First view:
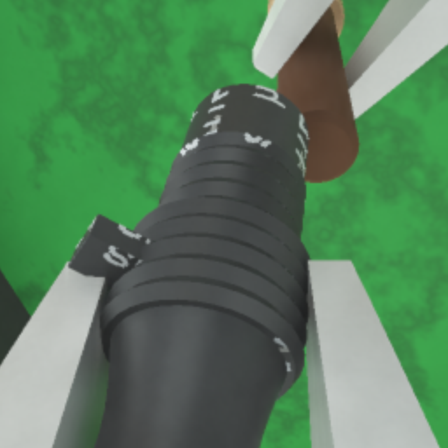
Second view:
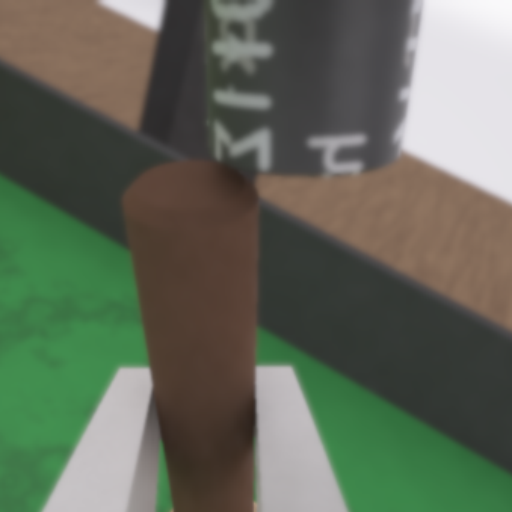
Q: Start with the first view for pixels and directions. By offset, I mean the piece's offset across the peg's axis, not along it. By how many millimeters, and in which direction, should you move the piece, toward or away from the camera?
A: 4 mm away from the camera
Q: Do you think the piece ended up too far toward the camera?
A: Yes
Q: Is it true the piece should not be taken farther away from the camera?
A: No
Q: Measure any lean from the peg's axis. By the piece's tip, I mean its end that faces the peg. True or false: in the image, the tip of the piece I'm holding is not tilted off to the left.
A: True
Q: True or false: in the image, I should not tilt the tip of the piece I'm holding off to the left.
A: False
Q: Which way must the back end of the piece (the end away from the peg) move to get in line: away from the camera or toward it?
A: Toward it
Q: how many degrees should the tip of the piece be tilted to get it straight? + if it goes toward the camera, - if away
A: -8°
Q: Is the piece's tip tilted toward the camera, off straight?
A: Yes.
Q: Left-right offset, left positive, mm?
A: 9 mm
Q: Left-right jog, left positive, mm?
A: -9 mm
